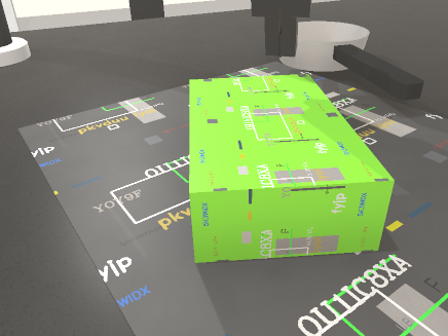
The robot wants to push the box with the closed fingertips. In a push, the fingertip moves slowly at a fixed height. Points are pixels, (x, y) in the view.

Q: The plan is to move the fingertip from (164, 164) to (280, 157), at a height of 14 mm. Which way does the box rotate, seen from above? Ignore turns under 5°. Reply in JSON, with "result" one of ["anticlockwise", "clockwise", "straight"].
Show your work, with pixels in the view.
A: In the view, it goes mostly right.
The center of mass is at (264, 147). Projected to the push's height, it's at (263, 158).
The push's line passes through the center of mass.
Pushing right, through the center of mass, slides it with almost no turn.
Answer: {"result": "straight"}
